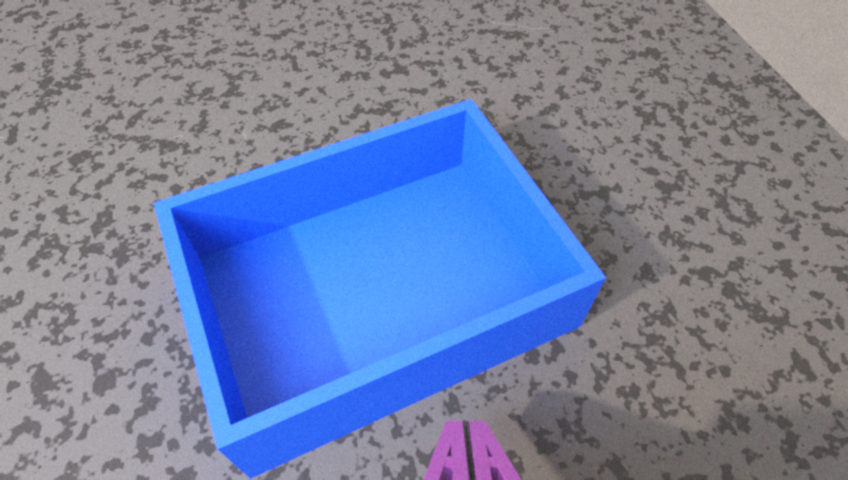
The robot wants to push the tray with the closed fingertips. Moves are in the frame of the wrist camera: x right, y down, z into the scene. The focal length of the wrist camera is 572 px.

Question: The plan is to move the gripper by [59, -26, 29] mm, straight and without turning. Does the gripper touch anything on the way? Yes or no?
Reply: No

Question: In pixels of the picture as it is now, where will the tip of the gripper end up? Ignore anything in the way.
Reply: [661, 309]

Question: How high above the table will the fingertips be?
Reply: 15 mm

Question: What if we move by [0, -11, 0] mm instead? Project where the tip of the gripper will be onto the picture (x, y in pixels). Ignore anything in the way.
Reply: [465, 390]
